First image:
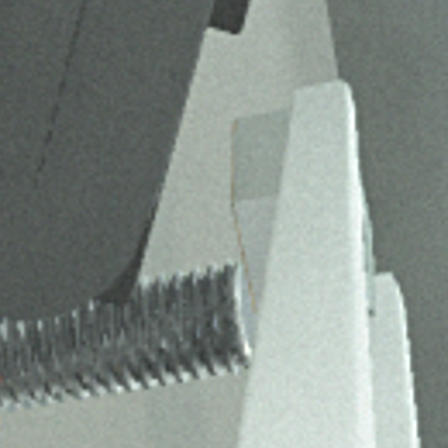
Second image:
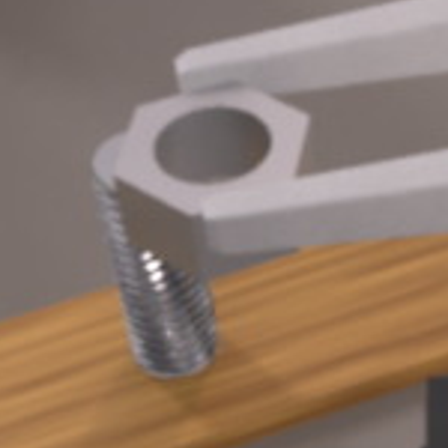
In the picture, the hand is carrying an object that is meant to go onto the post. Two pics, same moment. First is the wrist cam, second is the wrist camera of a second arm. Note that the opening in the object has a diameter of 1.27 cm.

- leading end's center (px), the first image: (255, 225)
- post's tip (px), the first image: (252, 313)
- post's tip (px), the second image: (138, 158)
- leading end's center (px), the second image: (223, 213)
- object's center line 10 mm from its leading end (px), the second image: (212, 146)
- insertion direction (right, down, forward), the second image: [0.03, 0.70, 0.71]
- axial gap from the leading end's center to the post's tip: 5.0 mm
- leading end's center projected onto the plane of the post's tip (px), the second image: (228, 245)
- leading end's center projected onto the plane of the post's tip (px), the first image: (206, 234)
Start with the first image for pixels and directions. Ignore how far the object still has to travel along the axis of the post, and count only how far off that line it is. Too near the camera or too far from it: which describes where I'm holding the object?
Too near the camera.
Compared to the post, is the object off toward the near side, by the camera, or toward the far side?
Toward the near side, 17.4 mm.
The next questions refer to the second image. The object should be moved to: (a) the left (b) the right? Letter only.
a
